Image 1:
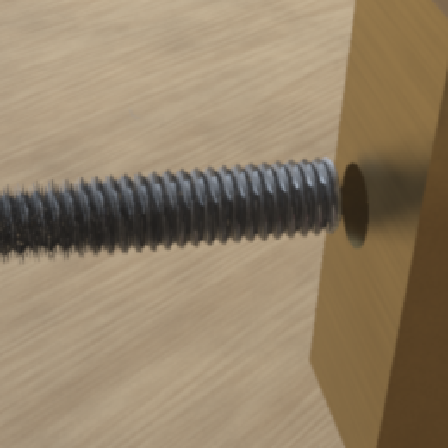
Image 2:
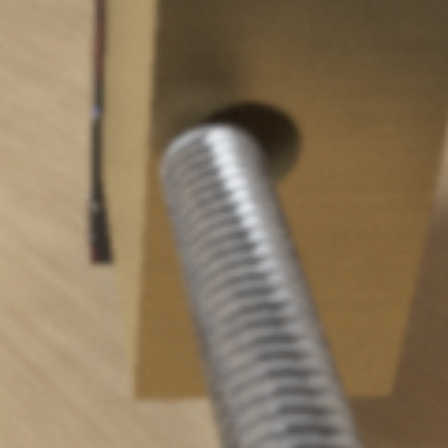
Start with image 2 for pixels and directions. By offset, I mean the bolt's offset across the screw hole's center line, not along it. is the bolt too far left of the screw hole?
yes
